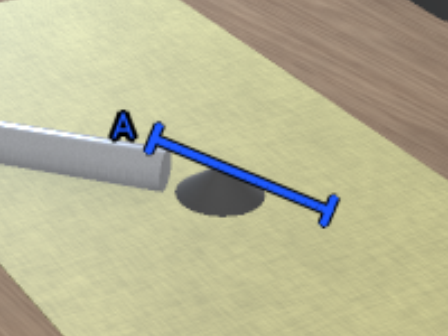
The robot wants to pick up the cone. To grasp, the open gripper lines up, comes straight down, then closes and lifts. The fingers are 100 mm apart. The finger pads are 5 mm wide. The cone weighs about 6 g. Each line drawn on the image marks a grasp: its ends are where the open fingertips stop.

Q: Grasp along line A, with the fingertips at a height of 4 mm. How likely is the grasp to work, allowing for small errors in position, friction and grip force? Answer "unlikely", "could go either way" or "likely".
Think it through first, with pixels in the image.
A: Open fingertips: (153, 138) and (328, 210)
Way in: clear.
The fingers overlap it by 2 mm from their tips.
They meet a corner or a slope.
That's too steep for friction to hold.
Answer: unlikely
